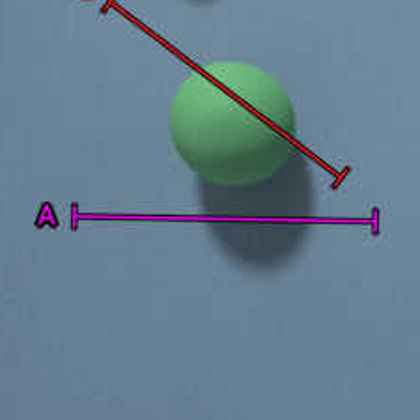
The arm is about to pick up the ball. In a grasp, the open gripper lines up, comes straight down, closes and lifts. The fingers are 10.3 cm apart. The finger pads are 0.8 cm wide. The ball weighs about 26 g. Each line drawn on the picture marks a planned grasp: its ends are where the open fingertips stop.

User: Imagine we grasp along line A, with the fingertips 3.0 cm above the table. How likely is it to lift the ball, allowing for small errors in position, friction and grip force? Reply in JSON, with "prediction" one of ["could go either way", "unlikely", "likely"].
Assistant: {"prediction": "unlikely"}
